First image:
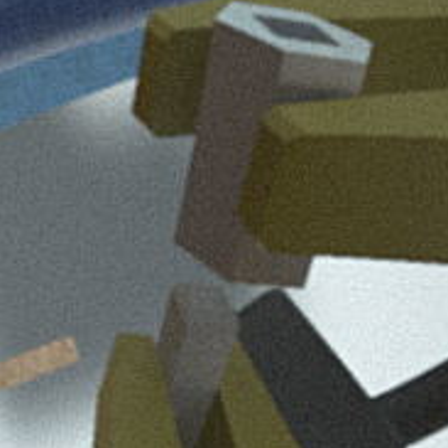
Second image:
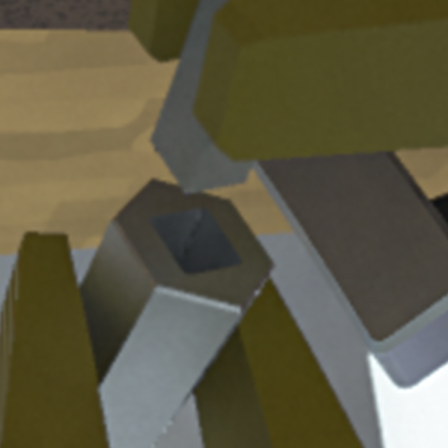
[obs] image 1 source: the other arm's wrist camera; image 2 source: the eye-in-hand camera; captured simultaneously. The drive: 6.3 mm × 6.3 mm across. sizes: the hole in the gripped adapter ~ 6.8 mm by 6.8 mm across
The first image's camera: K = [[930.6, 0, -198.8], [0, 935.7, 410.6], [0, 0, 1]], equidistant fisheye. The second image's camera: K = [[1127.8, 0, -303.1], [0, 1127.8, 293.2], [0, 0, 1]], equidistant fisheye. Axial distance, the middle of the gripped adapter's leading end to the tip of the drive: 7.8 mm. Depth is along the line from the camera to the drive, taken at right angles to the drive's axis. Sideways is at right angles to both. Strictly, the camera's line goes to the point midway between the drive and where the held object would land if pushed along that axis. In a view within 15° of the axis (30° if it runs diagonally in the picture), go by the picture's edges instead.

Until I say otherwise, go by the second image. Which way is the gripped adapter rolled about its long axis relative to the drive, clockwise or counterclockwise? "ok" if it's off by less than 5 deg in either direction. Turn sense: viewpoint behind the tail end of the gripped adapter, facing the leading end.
ok
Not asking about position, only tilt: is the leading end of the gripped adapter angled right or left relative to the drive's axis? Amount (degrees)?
right, 2 deg
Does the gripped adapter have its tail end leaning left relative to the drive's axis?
yes
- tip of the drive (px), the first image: [207, 297]
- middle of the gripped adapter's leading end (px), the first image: [245, 250]
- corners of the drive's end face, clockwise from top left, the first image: [178, 281], [223, 283], [237, 314], [191, 312]
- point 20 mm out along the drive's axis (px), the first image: [252, 129]
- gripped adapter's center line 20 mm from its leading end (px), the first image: [290, 61]
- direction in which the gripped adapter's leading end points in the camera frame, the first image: [0.02, 0.76, 0.65]
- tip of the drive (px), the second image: [194, 168]
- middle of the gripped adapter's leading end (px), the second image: [196, 240]
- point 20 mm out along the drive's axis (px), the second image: [127, 317]
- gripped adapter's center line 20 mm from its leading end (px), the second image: [119, 376]
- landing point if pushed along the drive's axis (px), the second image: [225, 177]
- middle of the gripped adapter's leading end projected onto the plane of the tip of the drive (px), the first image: [227, 312]
